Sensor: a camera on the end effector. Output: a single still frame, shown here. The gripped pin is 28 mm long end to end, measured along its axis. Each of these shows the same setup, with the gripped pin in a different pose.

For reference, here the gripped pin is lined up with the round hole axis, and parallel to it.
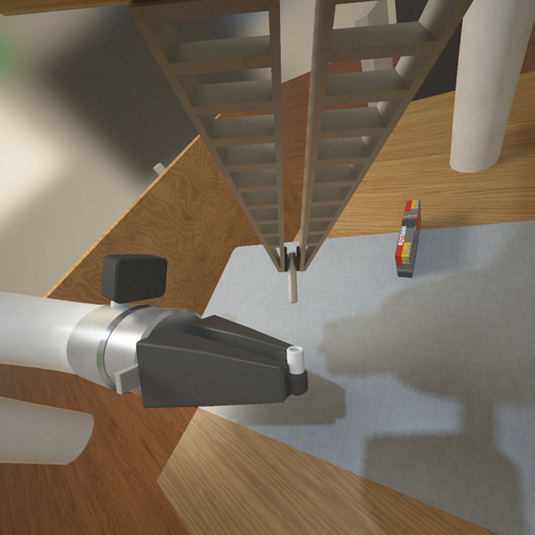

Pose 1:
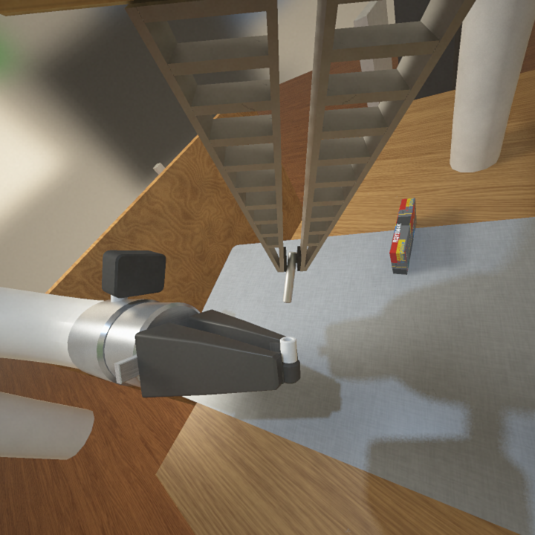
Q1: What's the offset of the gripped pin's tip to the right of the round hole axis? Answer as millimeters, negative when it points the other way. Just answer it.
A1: 0.2
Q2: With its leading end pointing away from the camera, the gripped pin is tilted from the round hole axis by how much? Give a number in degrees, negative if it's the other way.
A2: -1
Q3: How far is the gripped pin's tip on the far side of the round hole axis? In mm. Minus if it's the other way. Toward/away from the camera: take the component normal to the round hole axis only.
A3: -5.5
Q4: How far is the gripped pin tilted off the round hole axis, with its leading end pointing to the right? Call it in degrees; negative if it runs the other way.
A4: -9
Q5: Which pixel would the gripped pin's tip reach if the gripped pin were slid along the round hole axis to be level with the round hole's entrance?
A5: (288, 342)
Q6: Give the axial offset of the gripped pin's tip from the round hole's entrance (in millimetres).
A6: 22.5 mm

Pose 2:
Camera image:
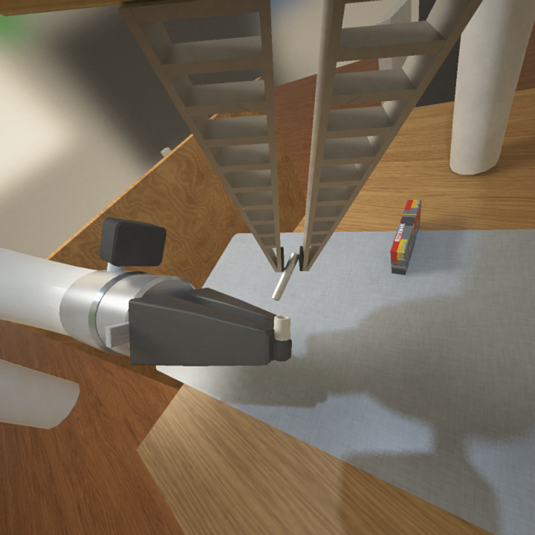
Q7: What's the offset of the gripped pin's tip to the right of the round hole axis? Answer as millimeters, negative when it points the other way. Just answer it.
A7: -4.6
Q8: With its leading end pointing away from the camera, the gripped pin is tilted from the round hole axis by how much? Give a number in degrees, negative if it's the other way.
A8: 2
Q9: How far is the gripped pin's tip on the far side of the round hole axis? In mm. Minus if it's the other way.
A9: -4.5
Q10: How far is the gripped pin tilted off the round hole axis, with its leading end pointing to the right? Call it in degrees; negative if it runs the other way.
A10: -21
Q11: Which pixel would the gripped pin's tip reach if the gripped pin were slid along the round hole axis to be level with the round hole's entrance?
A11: (274, 319)
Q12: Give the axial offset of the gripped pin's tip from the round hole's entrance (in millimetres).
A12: 11.0 mm

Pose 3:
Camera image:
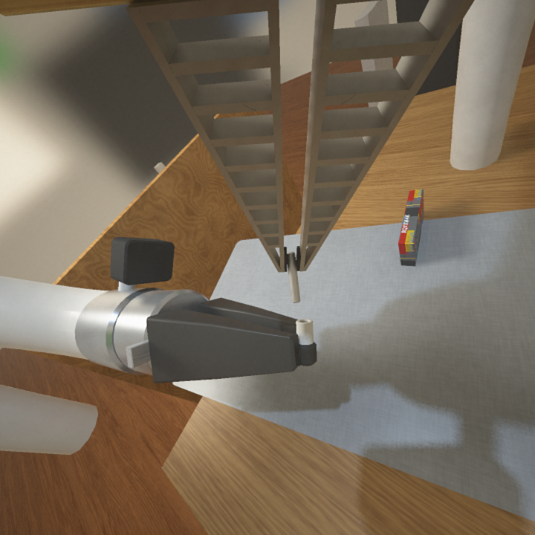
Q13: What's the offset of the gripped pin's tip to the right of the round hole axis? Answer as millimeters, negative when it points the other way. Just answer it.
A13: -4.1
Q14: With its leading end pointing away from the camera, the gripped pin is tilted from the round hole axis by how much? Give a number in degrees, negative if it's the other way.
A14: 3
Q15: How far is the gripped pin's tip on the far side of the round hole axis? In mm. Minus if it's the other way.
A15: -3.3
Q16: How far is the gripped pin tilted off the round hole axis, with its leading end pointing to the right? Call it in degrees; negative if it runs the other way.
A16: 4
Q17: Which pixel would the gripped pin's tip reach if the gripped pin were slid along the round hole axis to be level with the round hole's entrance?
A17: (297, 322)
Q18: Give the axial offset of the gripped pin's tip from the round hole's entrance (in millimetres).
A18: 11.4 mm

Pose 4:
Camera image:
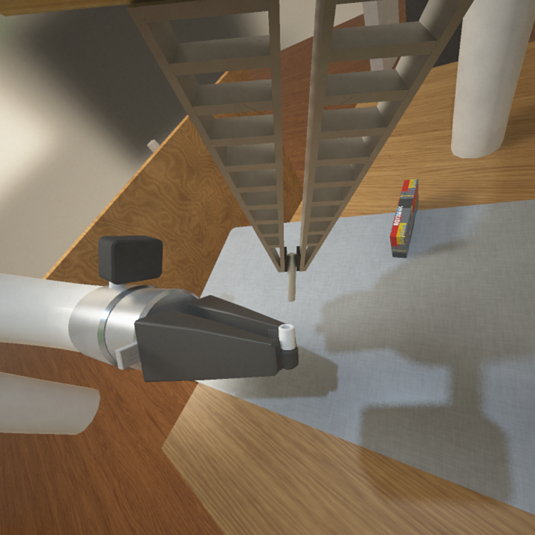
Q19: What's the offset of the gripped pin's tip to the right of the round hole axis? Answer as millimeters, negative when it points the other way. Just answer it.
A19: 3.1
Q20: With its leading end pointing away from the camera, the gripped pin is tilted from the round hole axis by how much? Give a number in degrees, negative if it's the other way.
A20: 12
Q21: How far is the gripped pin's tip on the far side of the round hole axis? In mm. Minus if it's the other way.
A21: 0.4
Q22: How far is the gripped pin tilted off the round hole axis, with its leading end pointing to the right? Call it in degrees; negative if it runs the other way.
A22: -3
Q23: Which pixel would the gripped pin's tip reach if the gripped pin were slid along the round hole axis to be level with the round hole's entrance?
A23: (292, 326)
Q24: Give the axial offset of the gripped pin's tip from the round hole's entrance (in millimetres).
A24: 15.5 mm

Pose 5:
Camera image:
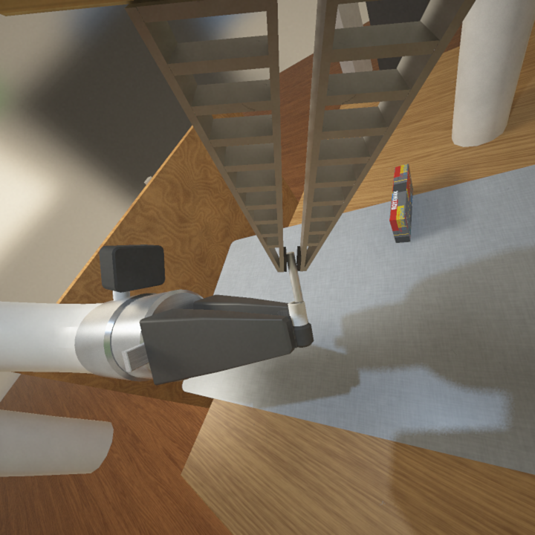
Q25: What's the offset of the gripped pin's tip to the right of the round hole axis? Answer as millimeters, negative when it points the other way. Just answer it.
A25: 1.7
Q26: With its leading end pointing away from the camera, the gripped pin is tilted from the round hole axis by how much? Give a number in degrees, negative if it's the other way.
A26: 2
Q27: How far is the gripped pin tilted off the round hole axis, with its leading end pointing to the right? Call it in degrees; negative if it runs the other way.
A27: 2
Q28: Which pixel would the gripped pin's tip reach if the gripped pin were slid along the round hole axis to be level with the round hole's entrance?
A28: (299, 302)
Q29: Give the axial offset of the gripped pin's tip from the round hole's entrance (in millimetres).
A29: 0.2 mm

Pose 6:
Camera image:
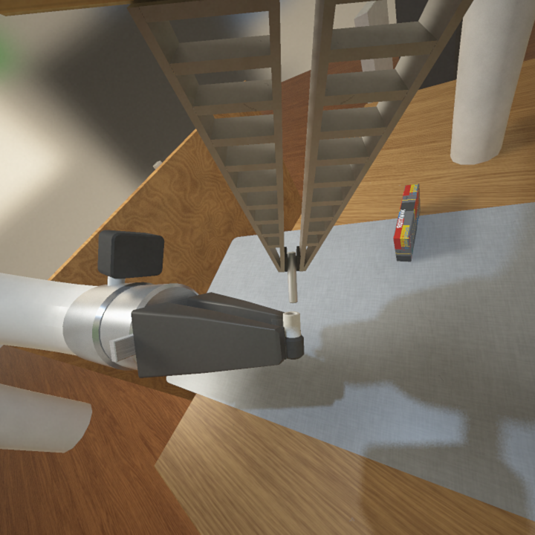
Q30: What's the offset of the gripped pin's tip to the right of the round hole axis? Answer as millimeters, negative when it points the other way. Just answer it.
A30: 1.3
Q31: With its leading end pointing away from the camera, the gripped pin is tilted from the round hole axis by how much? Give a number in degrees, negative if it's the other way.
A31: 0
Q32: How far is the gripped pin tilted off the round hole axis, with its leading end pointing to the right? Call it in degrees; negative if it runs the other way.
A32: 0
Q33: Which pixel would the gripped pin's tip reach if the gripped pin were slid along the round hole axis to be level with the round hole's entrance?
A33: (293, 313)
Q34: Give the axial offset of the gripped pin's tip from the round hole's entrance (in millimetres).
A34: 5.8 mm

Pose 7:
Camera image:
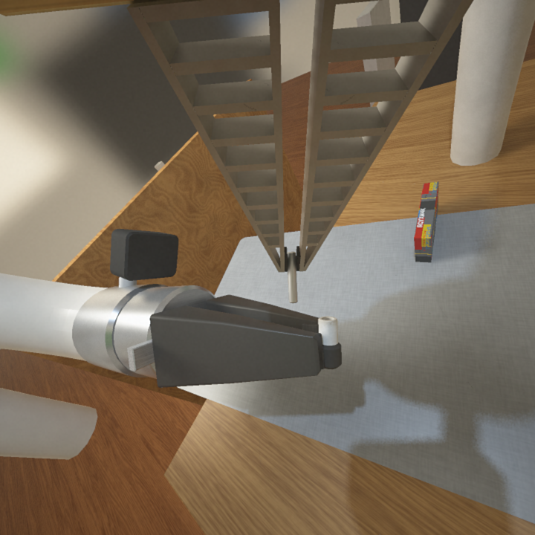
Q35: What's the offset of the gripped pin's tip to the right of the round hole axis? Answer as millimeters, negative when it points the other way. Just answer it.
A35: -17.4
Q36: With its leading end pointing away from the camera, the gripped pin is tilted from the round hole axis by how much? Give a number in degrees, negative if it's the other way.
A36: 0
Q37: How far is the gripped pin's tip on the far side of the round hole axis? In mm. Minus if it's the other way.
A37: 8.2
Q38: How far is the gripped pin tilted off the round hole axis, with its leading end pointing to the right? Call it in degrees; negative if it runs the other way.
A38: 0
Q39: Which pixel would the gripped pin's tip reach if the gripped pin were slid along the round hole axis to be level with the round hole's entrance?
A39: (293, 314)
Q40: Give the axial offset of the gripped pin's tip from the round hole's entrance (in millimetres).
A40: 6.6 mm
